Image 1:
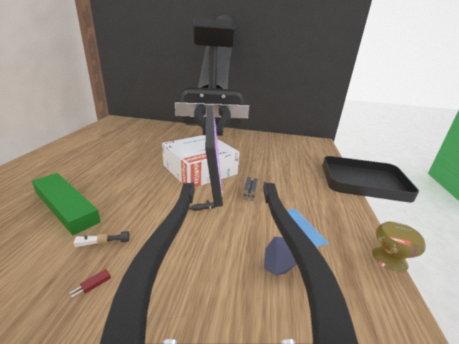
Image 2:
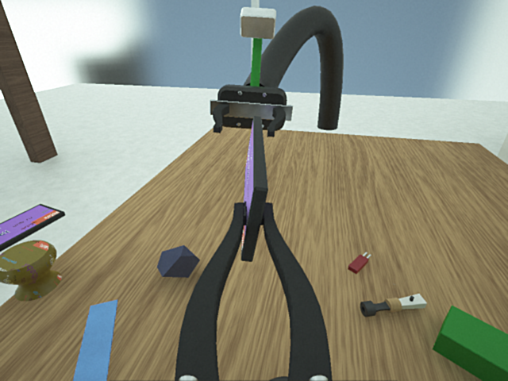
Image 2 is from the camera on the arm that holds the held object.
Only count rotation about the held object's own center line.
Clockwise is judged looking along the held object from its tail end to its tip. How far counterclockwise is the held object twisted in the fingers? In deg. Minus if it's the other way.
-9
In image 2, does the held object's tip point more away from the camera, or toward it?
away
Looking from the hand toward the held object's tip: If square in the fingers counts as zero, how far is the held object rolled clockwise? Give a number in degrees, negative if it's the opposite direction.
+9
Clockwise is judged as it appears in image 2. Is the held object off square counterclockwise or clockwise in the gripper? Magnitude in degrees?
clockwise, 9 deg
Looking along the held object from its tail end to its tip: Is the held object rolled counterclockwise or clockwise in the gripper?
clockwise
